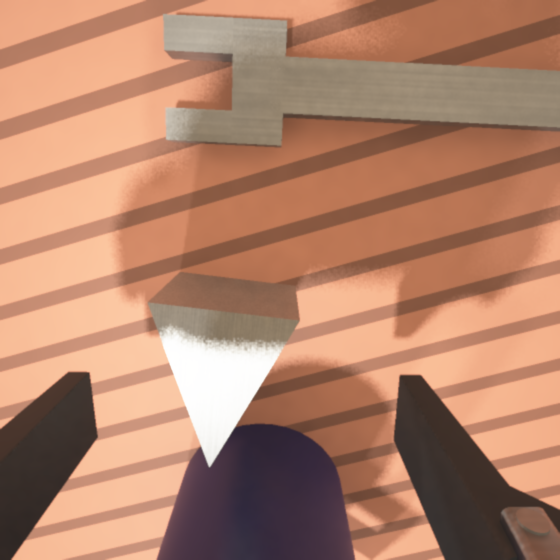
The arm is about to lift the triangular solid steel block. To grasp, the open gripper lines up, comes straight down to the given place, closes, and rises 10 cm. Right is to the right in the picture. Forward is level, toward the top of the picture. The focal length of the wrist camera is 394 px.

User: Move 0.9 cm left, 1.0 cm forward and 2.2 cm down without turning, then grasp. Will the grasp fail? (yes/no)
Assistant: no

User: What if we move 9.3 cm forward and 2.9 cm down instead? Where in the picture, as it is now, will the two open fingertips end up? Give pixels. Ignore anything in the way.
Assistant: (100, 80) and (391, 83)

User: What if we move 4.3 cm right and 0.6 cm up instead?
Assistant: (239, 417) and (556, 420)

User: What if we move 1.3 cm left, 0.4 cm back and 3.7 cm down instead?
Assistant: (106, 362) and (335, 364)

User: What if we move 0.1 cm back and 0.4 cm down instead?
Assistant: (100, 400) and (392, 402)
